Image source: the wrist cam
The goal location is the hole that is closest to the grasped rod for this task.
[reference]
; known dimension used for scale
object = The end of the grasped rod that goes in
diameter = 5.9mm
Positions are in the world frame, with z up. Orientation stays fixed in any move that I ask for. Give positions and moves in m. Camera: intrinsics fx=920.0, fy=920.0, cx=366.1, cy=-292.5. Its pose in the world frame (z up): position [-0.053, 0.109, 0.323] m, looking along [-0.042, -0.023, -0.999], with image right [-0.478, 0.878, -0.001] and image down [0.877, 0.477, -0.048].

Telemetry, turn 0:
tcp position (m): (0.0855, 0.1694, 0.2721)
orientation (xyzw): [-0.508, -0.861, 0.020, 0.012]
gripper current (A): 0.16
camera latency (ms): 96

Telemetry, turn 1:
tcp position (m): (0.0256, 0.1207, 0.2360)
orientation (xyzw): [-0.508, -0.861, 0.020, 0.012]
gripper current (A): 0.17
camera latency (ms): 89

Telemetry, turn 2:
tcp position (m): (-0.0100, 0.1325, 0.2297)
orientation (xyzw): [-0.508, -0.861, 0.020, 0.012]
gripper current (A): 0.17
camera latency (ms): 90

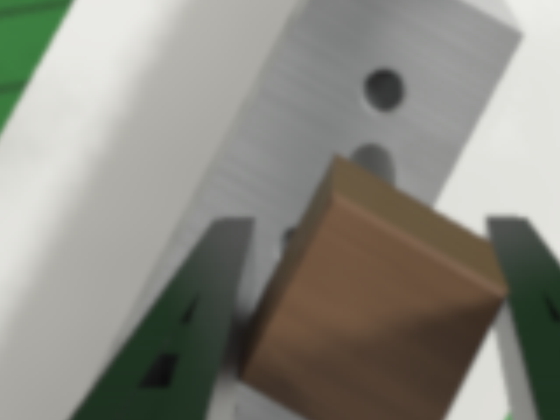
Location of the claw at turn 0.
(0.0855, 0.1694, 0.2721)
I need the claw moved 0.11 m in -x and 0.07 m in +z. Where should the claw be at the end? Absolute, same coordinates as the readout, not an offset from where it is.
(-0.1200, 0.1325, 0.2997)
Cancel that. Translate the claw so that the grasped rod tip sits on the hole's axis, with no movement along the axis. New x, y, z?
(-0.0100, 0.1349, 0.2297)
